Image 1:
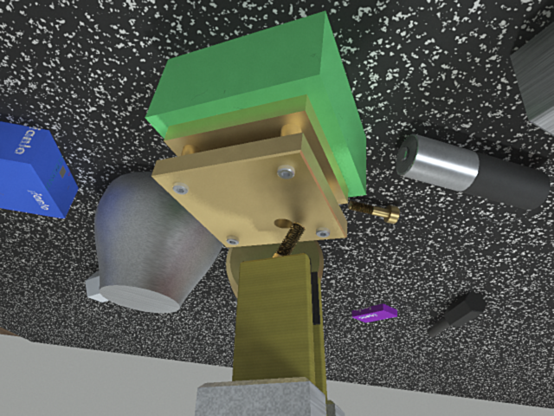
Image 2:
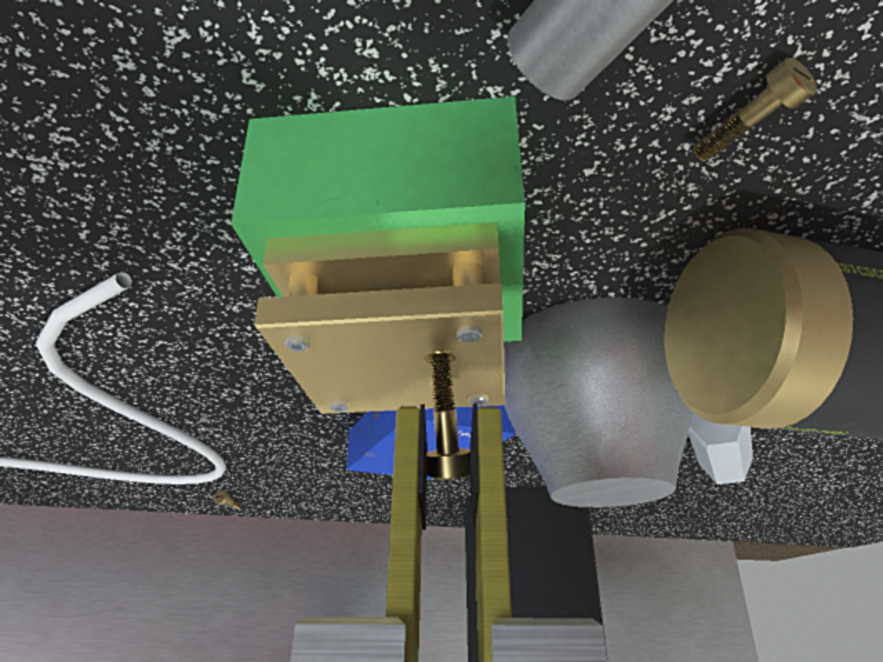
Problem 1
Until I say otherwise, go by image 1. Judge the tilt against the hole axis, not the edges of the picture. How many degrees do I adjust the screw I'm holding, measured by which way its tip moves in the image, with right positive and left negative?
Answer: -24°
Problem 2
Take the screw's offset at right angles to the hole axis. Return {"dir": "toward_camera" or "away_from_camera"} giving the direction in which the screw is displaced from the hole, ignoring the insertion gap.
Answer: {"dir": "toward_camera"}
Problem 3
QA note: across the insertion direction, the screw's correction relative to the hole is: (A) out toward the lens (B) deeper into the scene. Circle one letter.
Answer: B
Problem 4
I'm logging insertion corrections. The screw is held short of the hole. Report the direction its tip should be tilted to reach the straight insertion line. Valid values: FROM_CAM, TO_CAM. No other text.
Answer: FROM_CAM
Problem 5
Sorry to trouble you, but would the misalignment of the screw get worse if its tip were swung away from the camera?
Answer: No
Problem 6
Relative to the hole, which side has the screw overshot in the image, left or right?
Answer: Right
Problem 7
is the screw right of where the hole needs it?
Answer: yes
